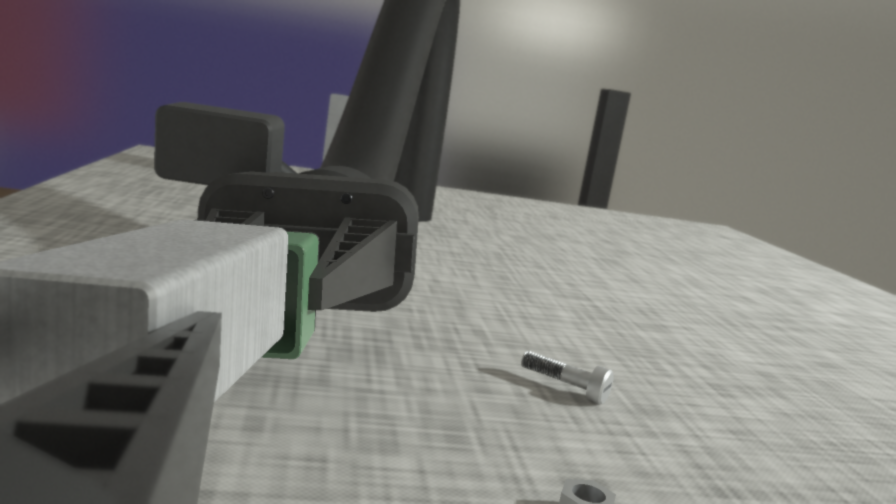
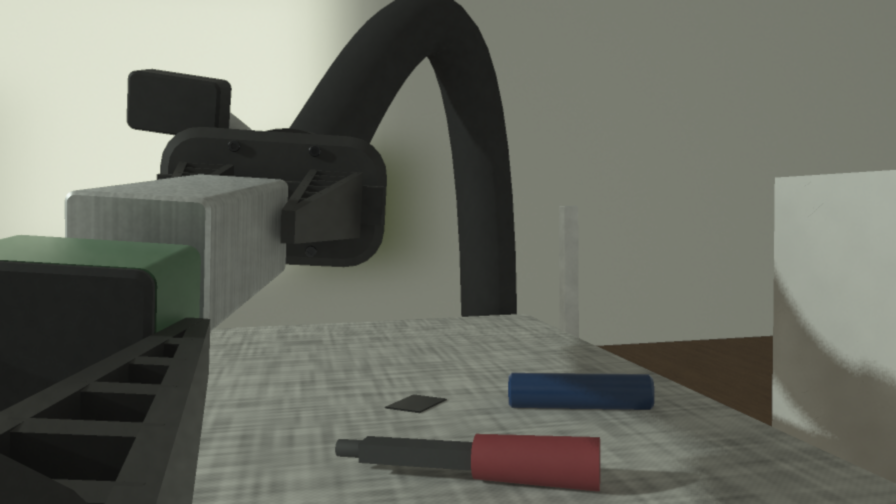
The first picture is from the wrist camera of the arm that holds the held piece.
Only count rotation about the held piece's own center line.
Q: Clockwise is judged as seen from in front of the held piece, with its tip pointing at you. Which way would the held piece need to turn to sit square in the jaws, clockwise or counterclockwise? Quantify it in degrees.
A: 0°
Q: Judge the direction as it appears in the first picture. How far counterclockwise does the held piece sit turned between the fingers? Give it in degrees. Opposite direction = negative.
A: 0
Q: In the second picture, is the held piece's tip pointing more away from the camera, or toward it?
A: Toward
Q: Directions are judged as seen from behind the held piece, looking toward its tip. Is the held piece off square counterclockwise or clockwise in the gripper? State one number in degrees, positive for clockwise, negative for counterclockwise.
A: 0
